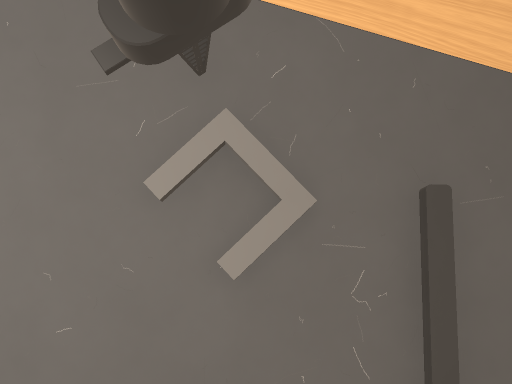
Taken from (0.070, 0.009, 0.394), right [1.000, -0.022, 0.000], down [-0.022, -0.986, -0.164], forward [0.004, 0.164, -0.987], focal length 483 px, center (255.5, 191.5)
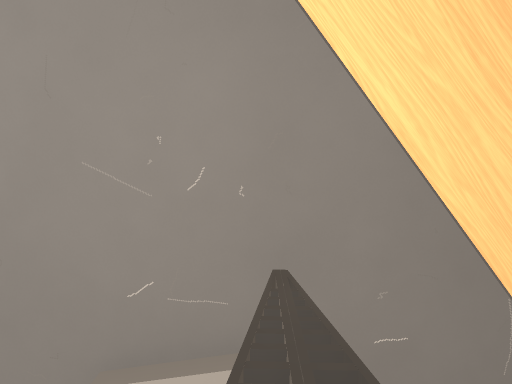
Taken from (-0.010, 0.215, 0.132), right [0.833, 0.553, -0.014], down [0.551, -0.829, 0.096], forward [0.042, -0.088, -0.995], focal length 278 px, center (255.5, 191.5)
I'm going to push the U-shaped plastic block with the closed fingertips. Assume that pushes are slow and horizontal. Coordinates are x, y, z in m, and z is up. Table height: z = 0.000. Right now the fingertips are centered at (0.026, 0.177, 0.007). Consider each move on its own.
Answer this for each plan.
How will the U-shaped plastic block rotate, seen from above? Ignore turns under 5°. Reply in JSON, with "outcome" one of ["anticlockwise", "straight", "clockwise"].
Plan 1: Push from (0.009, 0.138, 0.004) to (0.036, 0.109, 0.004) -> {"outcome": "straight"}
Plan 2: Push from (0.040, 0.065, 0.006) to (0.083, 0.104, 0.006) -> {"outcome": "straight"}
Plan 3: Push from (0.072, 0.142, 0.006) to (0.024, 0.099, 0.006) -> {"outcome": "anticlockwise"}
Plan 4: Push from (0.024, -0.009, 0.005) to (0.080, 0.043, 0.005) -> {"outcome": "anticlockwise"}
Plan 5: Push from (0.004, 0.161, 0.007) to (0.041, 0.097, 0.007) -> {"outcome": "straight"}
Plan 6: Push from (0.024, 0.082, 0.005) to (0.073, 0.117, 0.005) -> {"outcome": "clockwise"}
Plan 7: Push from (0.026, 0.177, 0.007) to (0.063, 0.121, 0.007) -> {"outcome": "clockwise"}
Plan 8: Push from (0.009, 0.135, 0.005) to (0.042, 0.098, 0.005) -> {"outcome": "straight"}
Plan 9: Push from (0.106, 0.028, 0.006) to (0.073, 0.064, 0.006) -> {"outcome": "straight"}
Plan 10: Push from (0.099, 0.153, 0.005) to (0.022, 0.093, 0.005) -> {"outcome": "anticlockwise"}
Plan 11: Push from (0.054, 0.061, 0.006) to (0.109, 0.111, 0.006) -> {"outcome": "anticlockwise"}
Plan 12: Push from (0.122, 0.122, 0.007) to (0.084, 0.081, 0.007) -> {"outcome": "clockwise"}
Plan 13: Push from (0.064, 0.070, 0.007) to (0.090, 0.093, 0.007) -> {"outcome": "anticlockwise"}
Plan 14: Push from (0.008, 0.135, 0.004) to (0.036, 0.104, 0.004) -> {"outcome": "straight"}
